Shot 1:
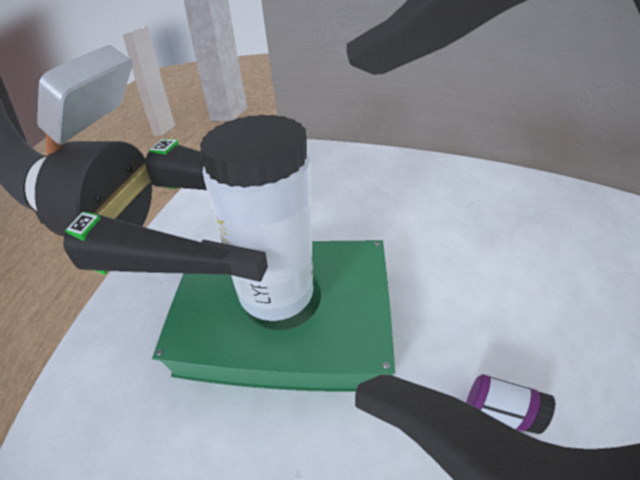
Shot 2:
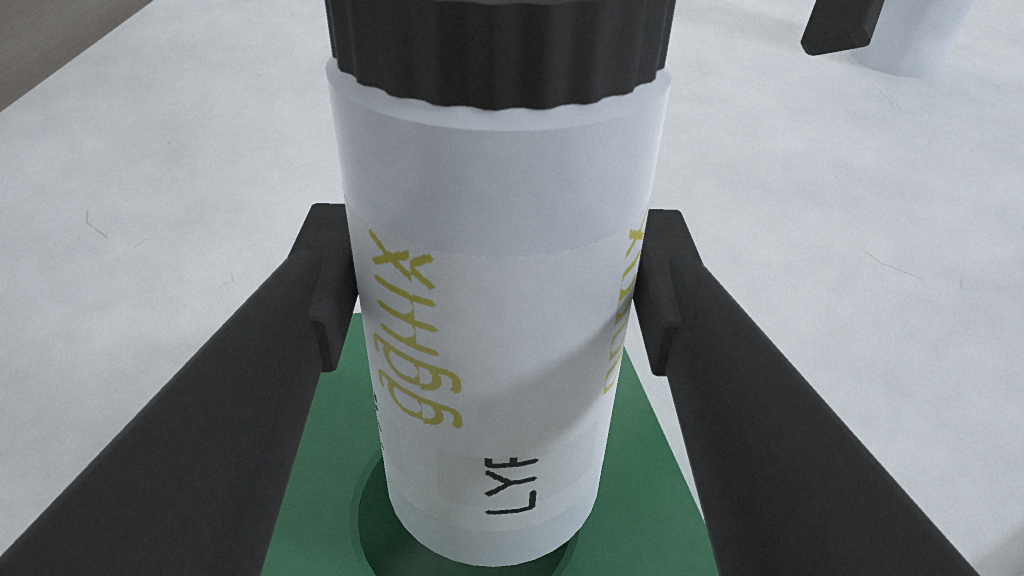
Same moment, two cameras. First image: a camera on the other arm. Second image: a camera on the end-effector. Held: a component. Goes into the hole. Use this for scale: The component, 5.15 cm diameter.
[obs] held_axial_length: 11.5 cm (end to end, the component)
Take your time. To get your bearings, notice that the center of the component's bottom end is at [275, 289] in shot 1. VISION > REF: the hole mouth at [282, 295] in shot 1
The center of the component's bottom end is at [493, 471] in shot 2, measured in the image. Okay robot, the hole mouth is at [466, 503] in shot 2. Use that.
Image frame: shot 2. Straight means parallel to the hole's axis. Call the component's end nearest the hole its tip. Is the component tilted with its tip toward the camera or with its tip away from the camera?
It's tilted 4° with its tip toward the camera.
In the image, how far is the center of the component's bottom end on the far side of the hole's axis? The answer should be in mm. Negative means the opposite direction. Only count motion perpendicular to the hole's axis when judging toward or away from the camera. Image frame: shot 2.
-1
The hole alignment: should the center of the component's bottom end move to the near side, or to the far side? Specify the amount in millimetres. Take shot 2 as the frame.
1 mm to the far side
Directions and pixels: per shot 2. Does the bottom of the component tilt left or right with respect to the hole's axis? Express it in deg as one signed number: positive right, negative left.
1
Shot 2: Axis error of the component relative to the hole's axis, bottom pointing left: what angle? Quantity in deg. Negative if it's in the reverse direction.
-1
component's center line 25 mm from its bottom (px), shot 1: [271, 266]
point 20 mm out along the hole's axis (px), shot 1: [278, 278]
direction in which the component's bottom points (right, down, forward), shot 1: [0.00, 0.71, 0.70]
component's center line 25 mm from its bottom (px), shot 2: [494, 401]
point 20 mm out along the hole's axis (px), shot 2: [466, 460]
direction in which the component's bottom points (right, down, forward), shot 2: [-0.02, 0.80, 0.60]
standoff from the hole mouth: 16 mm
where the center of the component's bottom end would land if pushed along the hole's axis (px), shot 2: [492, 504]
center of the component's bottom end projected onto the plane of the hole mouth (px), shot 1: [279, 303]
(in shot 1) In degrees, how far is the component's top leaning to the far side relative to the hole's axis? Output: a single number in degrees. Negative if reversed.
-2
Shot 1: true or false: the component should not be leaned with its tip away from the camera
true
